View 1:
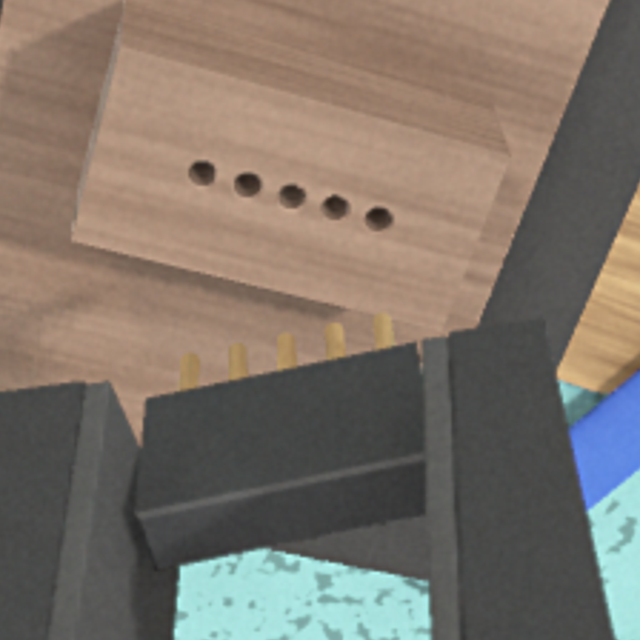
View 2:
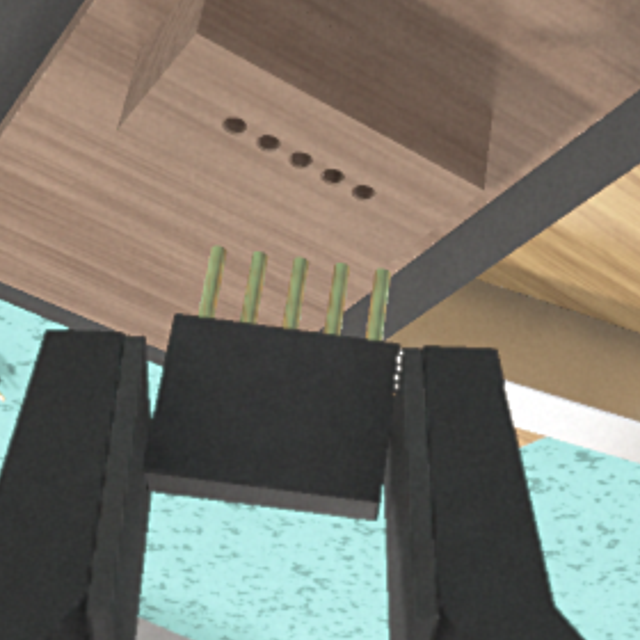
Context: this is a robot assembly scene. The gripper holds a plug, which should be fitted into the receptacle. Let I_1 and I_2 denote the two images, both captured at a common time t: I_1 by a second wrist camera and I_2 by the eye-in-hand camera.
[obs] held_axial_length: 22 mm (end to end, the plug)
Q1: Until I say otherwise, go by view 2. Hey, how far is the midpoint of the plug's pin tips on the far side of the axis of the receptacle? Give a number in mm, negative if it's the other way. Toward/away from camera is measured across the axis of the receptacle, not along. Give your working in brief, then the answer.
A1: View 2: leading end at [301, 261], receptacle at [301, 160]
View 1: leading end at [286, 341], receptacle at [291, 198]
Let g be the gap along the axis, d the offset away from view 2's camera, and s the offset to the right in view 2
s ≈ 1.6 mm
In view 2 it looks 8.3 mm out along the axis: 0.78 g + 0.62 d = 8.3
In view 1 it looks 10.0 mm out along the axis: 0.44 g - 0.9 d + 0.04 s = 10.0
Solving: g = 14.0 mm, d = -4.2 mm
So: -4.2
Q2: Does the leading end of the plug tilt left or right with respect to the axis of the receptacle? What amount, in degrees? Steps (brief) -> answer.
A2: Leading end at [301, 261]
20 mm back along its center line: [265, 475]
If it were straight, that would be at [262, 470]
The difference has a component of 3.8 px right
At about 12.84 px/mm, that's 3.8 / 12.84 = 0.3 mm
Its tail end leans asin(0.3 / 20) = 1° that way, so its leading end points left
So: Left, 1°
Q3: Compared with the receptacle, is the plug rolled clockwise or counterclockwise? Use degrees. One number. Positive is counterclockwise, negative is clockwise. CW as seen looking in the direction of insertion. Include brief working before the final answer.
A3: Across its leading end, its midline runs from [211, 249] to [390, 273]
Matched to the receptacle, that would run from [221, 226] to [375, 295]
So it's rolled about 30° counterclockwise
So: +30
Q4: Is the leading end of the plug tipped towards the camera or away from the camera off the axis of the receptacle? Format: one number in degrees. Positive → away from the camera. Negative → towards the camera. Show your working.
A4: If it were straight, the plug would be seen about 56° from end-on
It's seen about 58° from end-on
Its tail end leans 58 - 56 = 2° away from the camera, so its leading end points towards the camera
So: -2
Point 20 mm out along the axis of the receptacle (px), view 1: [304, 330]
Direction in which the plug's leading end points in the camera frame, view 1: [-0.11, -0.53, 0.84]
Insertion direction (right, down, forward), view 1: [-0.13, -0.56, 0.82]
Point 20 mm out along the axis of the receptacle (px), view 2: [266, 342]
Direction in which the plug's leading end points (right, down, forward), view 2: [0.10, -0.89, 0.45]
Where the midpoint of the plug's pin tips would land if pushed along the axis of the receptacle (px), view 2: [324, 135]
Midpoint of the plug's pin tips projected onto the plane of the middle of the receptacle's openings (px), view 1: [278, 249]
